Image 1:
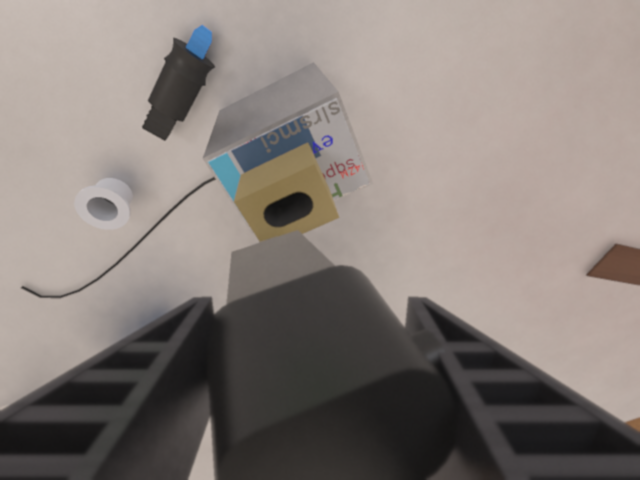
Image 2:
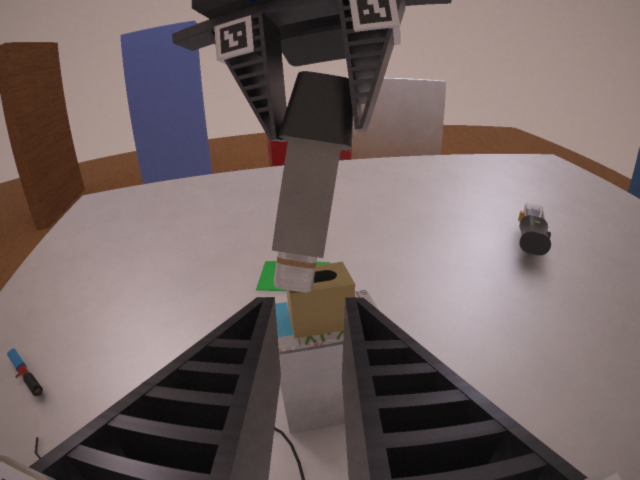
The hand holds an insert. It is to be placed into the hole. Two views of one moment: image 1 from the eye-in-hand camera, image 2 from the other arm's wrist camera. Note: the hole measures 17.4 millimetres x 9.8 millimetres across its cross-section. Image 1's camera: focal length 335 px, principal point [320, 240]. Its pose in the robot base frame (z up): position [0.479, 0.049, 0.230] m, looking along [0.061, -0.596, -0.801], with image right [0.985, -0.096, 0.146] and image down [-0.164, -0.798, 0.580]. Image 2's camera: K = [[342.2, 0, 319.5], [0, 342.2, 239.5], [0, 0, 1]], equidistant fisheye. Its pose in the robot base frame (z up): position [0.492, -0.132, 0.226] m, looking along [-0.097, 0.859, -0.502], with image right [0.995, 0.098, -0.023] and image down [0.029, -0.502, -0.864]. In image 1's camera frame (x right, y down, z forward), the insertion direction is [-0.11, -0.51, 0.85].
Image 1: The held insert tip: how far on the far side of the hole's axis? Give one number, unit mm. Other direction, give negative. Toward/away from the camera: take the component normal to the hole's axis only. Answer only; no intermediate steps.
14.7
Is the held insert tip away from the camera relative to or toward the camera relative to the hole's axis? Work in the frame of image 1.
Away
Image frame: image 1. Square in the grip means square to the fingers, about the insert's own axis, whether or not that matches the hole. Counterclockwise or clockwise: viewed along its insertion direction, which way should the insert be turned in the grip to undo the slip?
It should be turned clockwise in the grip.
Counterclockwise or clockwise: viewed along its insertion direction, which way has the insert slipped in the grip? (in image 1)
It has slipped counterclockwise in the grip.
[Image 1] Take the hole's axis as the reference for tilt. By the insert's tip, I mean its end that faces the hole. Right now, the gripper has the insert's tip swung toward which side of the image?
Left
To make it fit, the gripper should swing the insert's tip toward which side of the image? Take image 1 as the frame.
Right
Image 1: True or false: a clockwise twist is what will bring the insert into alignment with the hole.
False
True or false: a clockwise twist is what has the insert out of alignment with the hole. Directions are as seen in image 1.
True
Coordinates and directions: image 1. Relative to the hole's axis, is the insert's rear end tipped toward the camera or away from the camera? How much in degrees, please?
Toward, 20°
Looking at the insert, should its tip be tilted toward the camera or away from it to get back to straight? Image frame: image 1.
toward
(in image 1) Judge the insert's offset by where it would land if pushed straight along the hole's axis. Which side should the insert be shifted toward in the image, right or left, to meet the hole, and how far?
Right, 6.9 mm
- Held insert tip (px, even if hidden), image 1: [268, 251]
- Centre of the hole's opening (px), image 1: [288, 210]
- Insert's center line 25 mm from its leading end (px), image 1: [275, 271]
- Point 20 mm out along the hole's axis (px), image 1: [290, 241]
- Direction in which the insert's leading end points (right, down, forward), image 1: [-0.23, -0.19, 0.95]
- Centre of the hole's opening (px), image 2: [318, 276]
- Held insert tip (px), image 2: [292, 287]
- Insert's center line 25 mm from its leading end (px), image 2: [301, 229]
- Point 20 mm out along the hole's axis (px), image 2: [316, 236]
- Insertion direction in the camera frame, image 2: [0.04, 0.90, 0.42]
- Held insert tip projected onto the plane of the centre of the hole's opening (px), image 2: [293, 292]
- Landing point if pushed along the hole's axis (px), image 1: [268, 247]
